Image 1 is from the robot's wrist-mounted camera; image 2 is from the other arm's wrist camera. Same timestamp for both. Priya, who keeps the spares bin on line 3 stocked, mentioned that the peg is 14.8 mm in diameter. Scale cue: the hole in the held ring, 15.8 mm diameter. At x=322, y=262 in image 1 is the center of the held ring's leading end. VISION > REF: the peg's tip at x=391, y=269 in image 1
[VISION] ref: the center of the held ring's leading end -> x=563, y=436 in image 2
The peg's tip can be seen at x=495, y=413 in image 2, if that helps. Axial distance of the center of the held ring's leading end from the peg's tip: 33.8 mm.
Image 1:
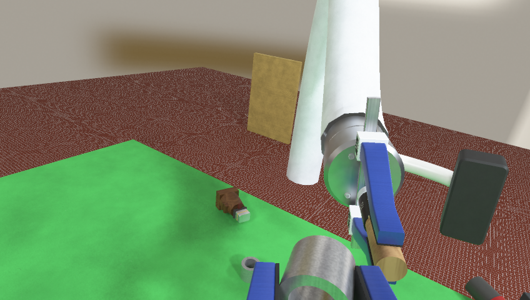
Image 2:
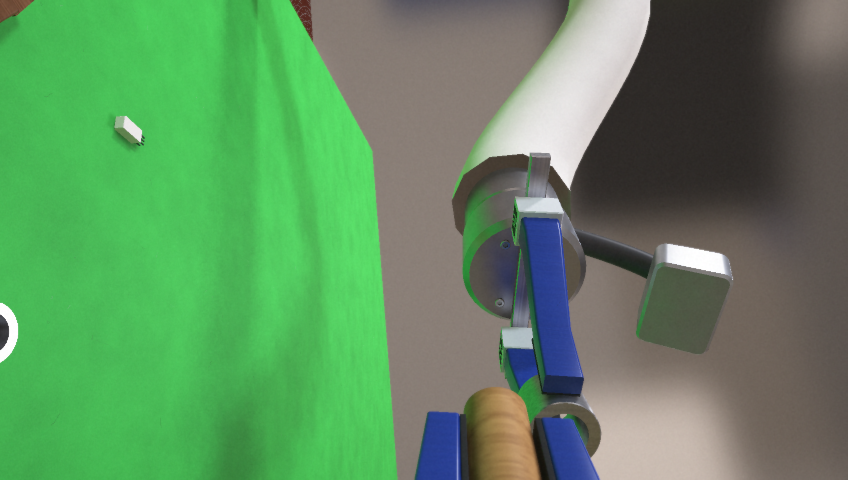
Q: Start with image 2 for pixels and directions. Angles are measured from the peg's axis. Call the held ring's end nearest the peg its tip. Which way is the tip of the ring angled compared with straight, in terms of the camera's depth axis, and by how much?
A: Toward the camera, 8°
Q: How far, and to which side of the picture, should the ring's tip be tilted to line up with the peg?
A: 3° to the left
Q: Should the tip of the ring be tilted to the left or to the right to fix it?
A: The tip should be tilted to the left.
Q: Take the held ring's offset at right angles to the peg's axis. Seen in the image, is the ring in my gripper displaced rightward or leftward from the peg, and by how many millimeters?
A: Rightward, 16.5 mm
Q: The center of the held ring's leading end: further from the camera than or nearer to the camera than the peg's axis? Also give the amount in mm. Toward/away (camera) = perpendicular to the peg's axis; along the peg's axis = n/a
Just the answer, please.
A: 40.4 mm further
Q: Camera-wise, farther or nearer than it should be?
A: Farther
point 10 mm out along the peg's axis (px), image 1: x=395, y=284
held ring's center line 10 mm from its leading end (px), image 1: x=318, y=281
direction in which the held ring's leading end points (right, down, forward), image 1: [0.31, -0.35, 0.89]
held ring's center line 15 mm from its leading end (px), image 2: x=553, y=411
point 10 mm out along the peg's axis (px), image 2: x=491, y=387
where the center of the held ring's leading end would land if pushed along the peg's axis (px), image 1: x=322, y=214
